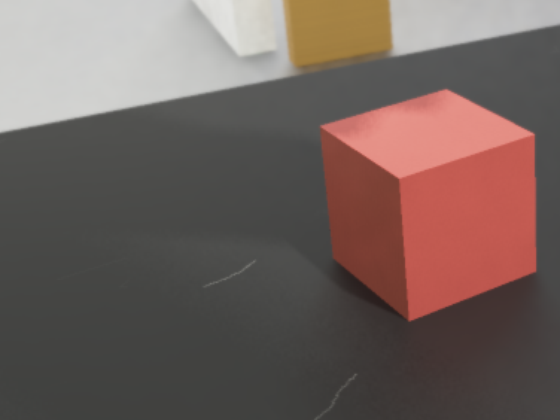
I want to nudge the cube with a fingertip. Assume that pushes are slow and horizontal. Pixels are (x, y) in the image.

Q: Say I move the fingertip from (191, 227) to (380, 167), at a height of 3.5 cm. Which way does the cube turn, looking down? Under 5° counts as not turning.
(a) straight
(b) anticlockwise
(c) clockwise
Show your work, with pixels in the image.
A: In the image, it goes mostly right.
The center of mass is at (428, 199). Projected to the push's height, it's at (426, 153).
The push's line passes through the center of mass.
Pushing right, through the center of mass, slides it with almost no turn.
Answer: a
